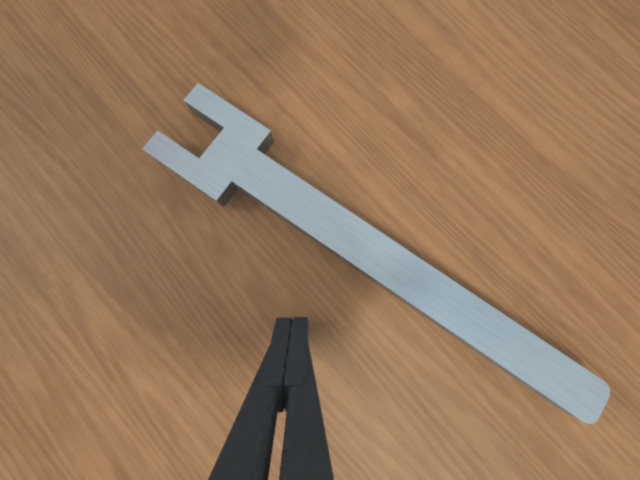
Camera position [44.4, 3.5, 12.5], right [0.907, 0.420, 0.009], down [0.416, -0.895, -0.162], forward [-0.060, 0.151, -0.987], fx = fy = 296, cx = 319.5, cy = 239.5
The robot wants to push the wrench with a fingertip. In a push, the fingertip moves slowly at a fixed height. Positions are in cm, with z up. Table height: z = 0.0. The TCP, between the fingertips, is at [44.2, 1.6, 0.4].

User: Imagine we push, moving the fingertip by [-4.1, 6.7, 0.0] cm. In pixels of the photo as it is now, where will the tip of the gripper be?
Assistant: [274, 144]

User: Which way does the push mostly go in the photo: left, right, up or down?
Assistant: up

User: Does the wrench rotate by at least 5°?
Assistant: Yes
